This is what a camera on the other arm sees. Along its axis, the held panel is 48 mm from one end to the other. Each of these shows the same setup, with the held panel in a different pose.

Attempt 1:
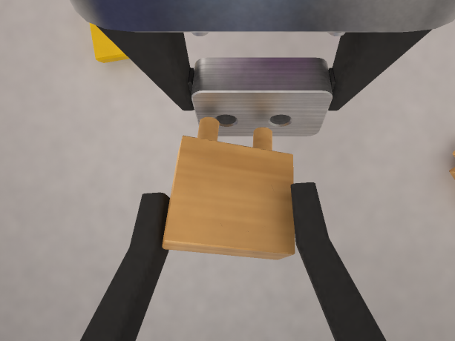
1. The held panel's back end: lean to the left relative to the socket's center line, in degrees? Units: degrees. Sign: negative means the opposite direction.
+3
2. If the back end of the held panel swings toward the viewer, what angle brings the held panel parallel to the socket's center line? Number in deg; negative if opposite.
0
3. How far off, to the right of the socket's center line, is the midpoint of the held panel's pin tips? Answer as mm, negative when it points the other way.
-7
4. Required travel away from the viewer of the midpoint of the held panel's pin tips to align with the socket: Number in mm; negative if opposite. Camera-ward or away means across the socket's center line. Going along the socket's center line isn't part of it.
+1
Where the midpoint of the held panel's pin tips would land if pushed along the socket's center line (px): [236, 119]
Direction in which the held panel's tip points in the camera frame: [0.05, -0.86, 0.51]

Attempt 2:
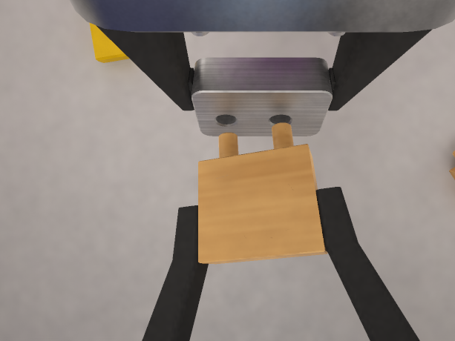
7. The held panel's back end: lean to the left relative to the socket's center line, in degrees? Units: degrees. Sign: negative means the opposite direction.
-4
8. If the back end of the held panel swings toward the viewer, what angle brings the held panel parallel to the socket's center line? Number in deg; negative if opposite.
+4
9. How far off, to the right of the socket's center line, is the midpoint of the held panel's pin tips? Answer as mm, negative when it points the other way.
0
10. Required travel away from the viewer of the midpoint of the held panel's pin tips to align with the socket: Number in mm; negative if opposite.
0
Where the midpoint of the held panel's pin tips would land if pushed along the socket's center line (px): [254, 120]
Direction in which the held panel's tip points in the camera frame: [-0.07, -0.89, 0.44]
